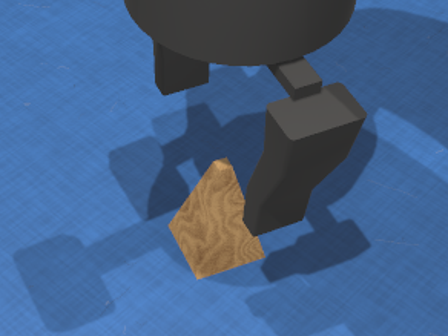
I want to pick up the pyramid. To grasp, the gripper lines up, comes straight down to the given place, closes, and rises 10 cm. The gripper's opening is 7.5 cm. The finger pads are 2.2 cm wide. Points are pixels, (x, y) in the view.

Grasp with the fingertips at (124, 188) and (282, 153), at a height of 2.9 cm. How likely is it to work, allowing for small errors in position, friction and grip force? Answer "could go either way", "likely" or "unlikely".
could go either way
